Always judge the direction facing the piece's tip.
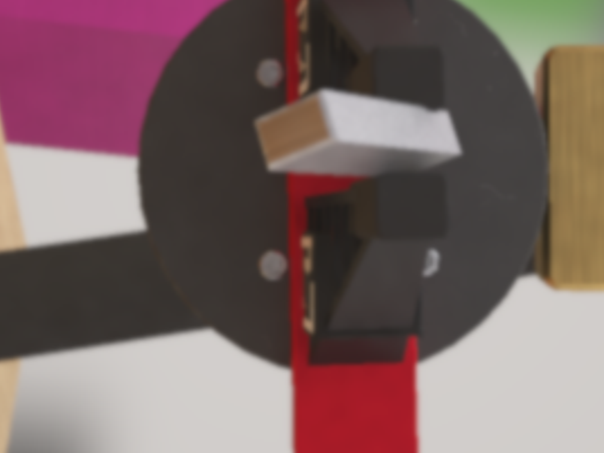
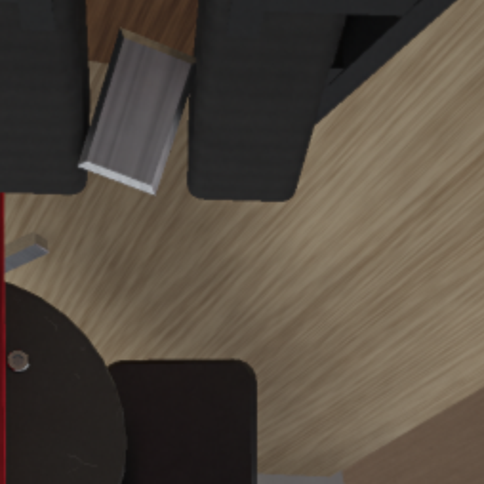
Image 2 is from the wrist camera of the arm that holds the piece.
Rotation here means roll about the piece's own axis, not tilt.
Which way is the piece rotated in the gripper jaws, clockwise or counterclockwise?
Counterclockwise
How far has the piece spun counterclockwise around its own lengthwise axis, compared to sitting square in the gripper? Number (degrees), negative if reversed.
18
